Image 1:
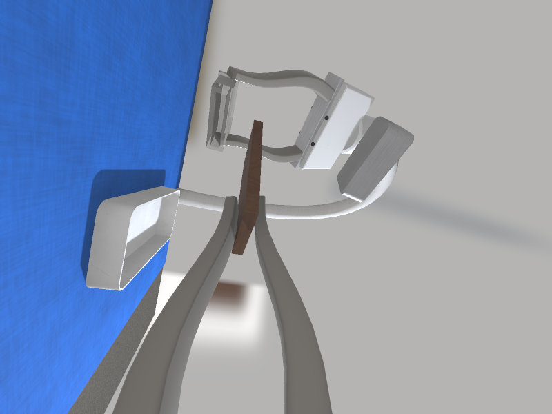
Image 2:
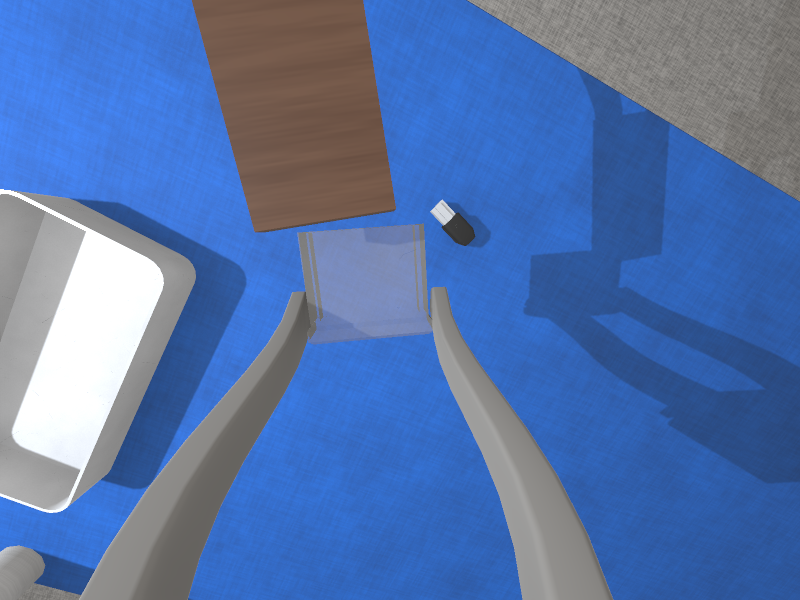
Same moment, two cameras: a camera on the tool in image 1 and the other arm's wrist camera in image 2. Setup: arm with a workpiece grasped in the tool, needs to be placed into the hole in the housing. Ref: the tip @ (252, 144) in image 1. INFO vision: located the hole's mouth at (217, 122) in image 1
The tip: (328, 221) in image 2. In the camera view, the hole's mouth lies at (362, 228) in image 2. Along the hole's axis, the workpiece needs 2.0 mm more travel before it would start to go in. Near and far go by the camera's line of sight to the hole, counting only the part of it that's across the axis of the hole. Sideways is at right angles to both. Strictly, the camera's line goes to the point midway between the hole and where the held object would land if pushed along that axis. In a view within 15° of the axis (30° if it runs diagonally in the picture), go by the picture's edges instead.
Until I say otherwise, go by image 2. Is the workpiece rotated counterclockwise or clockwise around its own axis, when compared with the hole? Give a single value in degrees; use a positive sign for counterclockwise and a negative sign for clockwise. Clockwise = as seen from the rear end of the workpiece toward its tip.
1
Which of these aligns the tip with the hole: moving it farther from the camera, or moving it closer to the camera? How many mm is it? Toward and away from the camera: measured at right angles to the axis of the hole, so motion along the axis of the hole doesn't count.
farther, 29 mm
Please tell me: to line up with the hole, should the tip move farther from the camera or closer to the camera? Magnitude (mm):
farther, 29 mm
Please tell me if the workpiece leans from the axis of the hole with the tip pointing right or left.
right
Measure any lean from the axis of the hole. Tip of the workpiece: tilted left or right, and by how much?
Right by 5°
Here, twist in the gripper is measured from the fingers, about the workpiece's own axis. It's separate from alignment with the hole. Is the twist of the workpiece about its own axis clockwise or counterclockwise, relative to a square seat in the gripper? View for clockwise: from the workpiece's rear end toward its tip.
clockwise
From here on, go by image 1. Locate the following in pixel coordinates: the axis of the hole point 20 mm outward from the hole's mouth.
(212, 133)
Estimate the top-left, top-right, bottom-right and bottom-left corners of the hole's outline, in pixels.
(215, 92), (226, 95), (219, 147), (210, 145)
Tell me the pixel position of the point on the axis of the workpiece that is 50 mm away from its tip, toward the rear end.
(248, 184)
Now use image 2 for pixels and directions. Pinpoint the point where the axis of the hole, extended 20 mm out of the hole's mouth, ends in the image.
(357, 175)
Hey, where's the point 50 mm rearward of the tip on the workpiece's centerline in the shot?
(286, 26)
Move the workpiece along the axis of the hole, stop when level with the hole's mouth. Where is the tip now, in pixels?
(328, 228)
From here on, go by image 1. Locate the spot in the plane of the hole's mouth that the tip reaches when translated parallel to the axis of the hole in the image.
(252, 143)
